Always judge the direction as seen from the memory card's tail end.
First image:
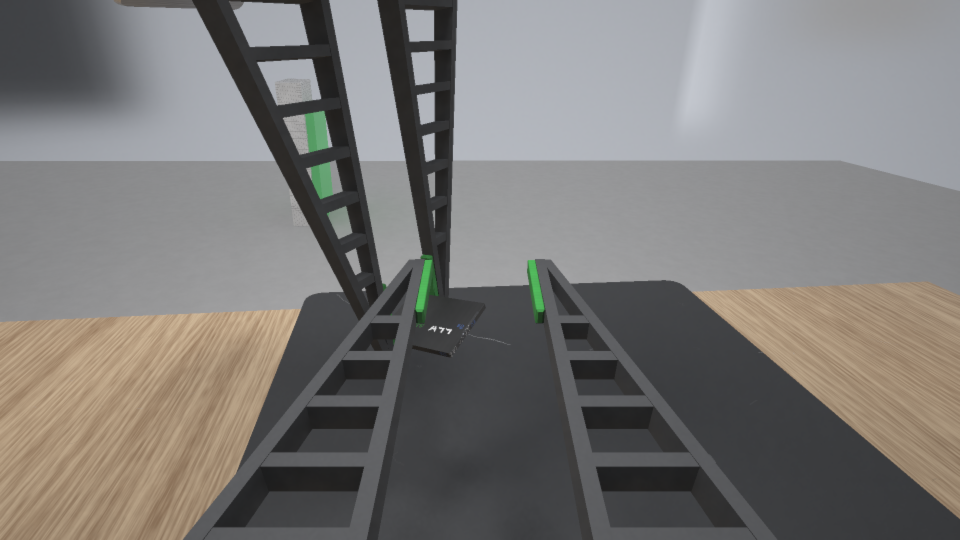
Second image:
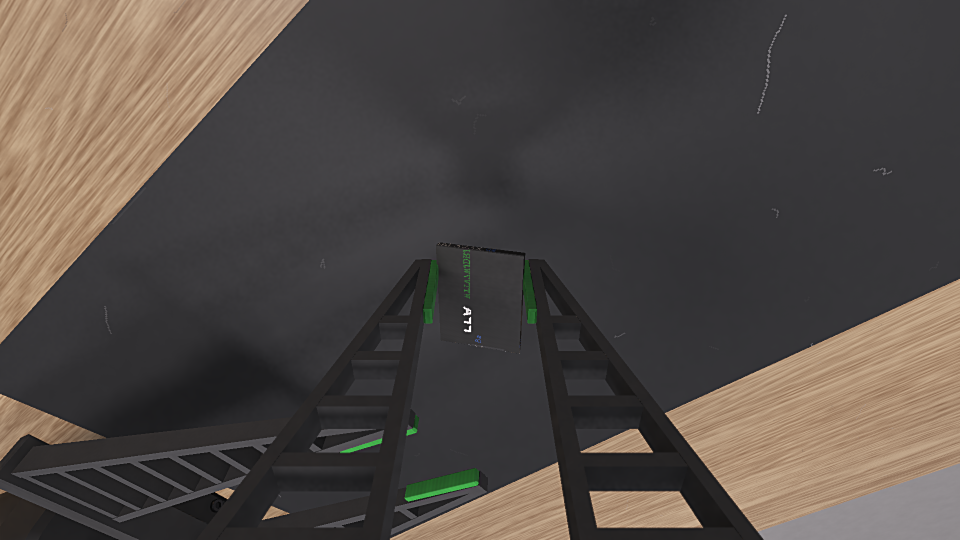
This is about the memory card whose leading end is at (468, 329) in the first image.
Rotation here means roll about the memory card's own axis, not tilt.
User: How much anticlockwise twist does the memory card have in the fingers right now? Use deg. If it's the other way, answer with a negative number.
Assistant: -15
